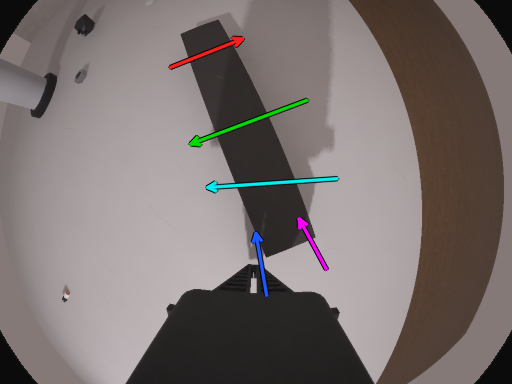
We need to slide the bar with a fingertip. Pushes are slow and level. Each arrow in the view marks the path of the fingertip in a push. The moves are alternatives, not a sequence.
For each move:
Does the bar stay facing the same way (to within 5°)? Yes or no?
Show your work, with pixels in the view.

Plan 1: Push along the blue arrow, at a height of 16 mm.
Center of mass: [237, 116]
Path: [266, 295] to [256, 233]
The line of the push goes through the center of mass.
That leaves almost no lever to turn it.
Answer: Yes

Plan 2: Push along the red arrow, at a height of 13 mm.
Center of mass: [237, 116]
Path: [170, 67] to [242, 38]
Looking along the push, its line passes 78 mm left of the center of mass.
Pushing on the left turns it clockwise.
Answer: No

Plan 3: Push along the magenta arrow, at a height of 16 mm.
Center of mass: [237, 116]
Path: [326, 269] to [299, 219]
The line of the push goes through the center of mass.
That leaves almost no lever to turn it.
Answer: Yes
